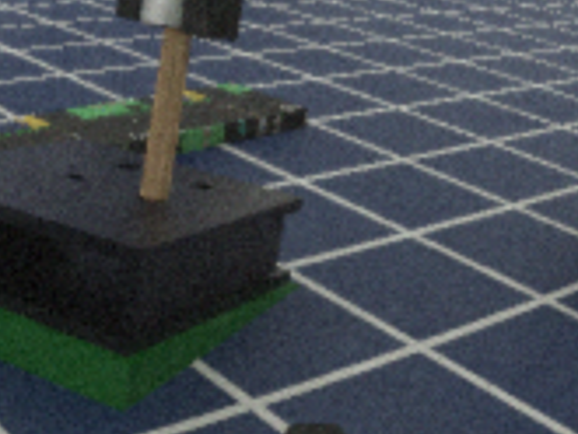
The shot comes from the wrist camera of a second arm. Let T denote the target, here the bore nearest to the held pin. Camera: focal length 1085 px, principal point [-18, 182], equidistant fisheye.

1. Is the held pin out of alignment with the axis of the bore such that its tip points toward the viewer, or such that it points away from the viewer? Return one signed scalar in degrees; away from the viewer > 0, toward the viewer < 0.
-5
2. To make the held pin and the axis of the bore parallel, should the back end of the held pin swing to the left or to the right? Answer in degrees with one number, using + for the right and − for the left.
-1
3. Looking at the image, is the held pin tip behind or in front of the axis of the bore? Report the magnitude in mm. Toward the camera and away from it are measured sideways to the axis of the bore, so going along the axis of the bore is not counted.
Unclear from this view: somewhere between 10.0 mm in front and 2.0 mm behind. A closer look or another angle would help.
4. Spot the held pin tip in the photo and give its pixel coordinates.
[153, 201]
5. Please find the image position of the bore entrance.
[152, 198]
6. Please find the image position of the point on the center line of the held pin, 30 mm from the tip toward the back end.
[175, 49]
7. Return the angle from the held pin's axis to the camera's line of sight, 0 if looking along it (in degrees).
81 deg
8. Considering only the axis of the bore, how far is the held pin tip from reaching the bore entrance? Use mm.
0.3 mm
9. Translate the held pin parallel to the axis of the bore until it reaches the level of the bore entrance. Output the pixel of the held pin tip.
[152, 202]
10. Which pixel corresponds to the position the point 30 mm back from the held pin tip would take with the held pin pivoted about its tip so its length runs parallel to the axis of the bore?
[171, 49]
